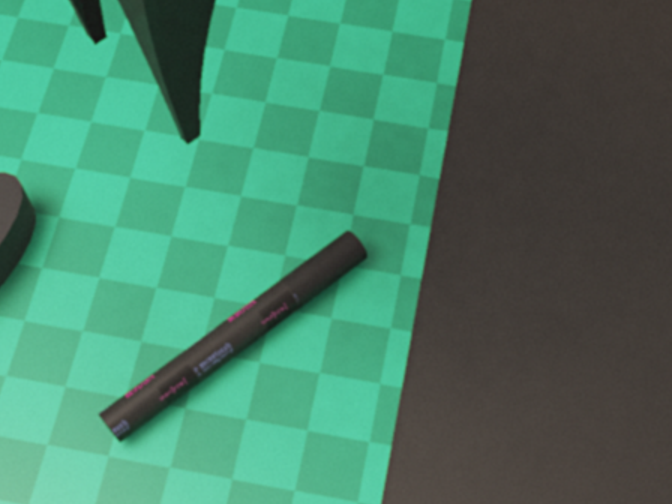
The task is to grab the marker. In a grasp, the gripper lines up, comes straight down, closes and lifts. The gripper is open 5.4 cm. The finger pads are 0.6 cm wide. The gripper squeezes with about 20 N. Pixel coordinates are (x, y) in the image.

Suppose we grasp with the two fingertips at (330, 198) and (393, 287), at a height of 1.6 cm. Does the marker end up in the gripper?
No.
